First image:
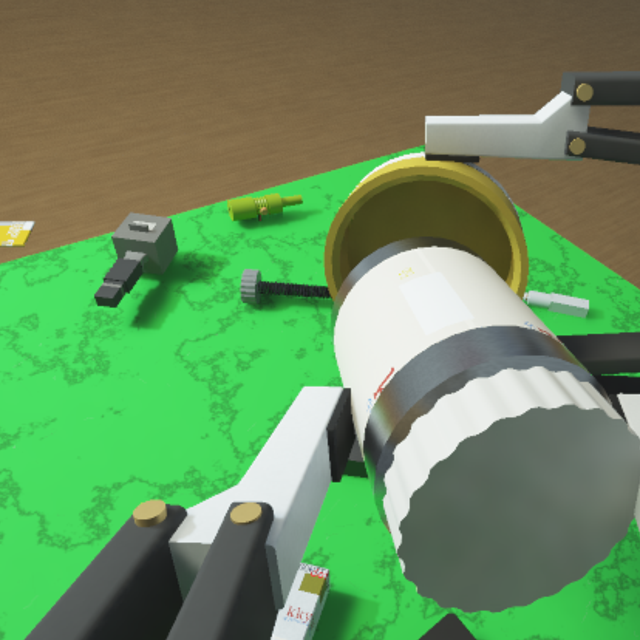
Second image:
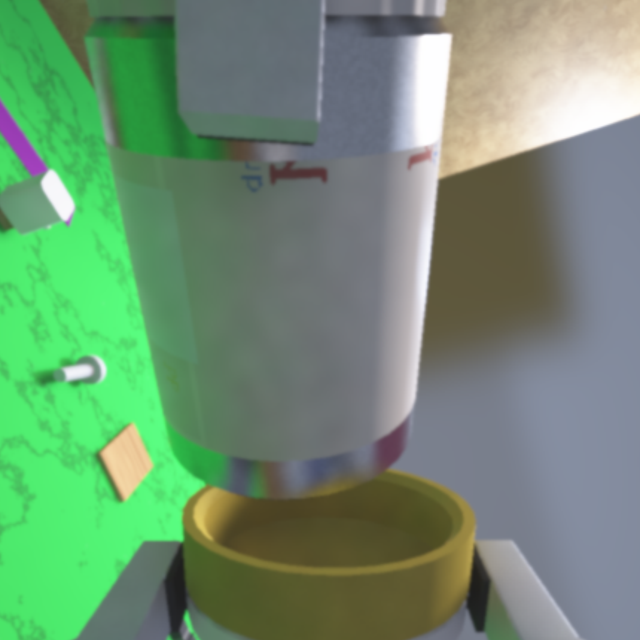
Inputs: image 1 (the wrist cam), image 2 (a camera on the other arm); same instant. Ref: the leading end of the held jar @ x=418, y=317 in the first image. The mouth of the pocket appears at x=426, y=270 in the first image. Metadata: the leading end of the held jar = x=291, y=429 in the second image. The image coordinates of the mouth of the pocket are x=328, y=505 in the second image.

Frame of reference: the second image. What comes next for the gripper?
Swing the held jar's back end 19° away from the camera, pivoting on its leading end. Shift the held jar 8 mm right. Then guide it straight in.
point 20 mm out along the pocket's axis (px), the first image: x=421, y=295
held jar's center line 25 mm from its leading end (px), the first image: x=441, y=360
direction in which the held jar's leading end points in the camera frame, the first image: [-0.31, -0.45, 0.84]
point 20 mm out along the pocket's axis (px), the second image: x=330, y=417
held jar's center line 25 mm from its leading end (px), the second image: x=285, y=317
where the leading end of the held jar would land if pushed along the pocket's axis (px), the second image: x=291, y=503
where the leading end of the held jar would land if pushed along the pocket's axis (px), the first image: x=422, y=295
